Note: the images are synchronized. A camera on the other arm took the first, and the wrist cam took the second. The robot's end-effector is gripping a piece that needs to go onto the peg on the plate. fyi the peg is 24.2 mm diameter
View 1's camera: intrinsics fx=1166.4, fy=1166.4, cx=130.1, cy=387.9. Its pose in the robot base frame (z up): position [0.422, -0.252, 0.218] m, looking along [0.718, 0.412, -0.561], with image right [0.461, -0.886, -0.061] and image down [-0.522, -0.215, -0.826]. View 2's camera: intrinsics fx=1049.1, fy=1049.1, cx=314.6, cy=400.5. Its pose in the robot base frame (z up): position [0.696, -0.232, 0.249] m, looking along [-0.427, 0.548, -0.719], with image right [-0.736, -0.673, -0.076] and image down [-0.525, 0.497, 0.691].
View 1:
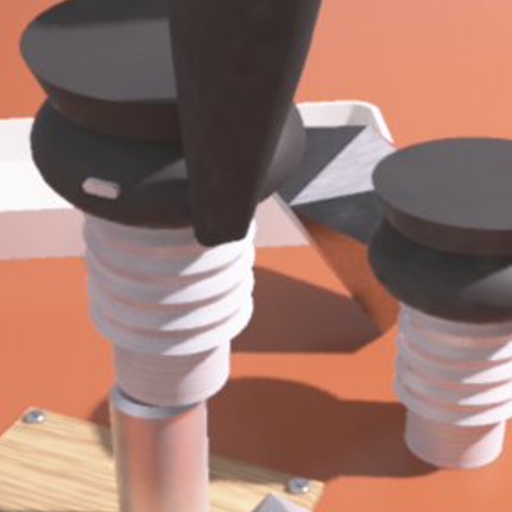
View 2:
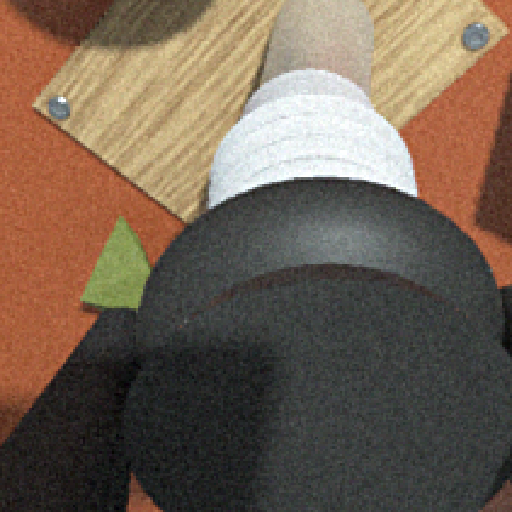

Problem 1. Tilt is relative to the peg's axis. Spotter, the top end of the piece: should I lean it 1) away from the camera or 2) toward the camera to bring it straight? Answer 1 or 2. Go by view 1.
1

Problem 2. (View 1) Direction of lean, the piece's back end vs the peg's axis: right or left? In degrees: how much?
Right, 1 degree

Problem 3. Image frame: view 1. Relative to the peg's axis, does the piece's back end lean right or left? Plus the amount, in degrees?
Right, 1 degree

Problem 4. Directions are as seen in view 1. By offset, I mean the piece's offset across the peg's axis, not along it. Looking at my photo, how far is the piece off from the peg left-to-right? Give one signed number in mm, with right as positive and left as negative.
+4 mm

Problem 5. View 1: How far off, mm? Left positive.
-4 mm
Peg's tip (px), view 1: (156, 383)
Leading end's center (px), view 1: (171, 369)
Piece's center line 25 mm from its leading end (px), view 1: (169, 286)
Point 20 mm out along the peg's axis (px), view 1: (152, 313)
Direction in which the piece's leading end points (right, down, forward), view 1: [0.04, 0.76, 0.65]
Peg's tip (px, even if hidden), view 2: (307, 141)
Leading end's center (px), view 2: (308, 134)
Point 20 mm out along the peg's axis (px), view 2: (298, 194)
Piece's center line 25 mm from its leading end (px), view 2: (312, 203)
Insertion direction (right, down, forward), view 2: [0.08, -0.69, 0.72]
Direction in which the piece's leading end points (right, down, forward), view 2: [-0.03, -0.70, 0.72]
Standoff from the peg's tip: 4 mm
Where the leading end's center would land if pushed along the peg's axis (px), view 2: (310, 125)
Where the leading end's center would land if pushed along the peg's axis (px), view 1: (171, 381)
